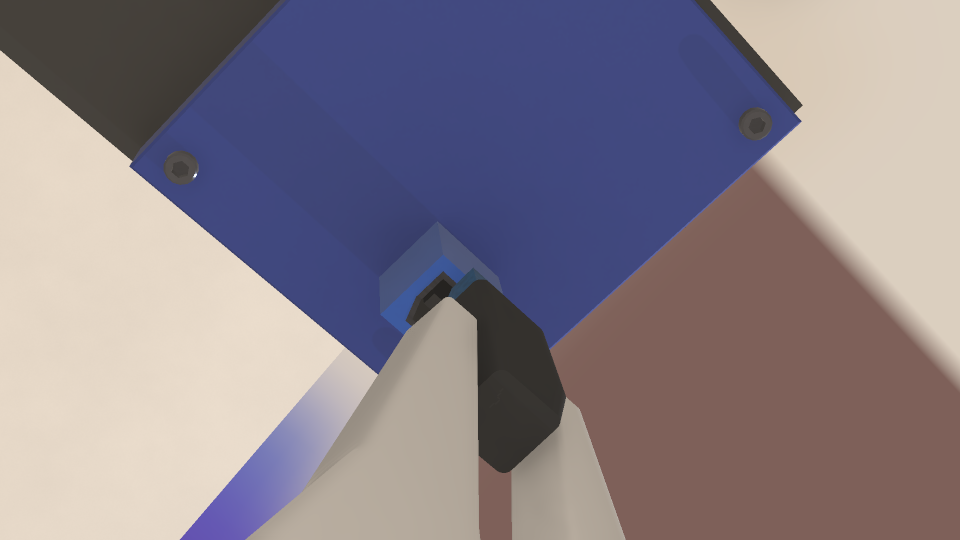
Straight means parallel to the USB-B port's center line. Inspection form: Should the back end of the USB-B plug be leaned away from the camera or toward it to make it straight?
The back end should be leaned 2° away from the camera.
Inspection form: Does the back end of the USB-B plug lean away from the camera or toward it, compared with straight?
The back end leans 2° toward the camera.
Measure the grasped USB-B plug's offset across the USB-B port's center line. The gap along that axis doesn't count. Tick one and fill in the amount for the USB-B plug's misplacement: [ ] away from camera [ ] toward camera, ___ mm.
Toward camera, 1.7 mm
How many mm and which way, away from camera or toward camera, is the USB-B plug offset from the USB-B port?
1.7 mm toward the camera.
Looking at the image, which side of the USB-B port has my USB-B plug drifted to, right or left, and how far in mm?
Right, 4.7 mm
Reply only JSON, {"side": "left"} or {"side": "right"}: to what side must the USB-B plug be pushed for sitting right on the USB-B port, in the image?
{"side": "left"}
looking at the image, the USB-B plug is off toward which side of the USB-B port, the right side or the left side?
the right side
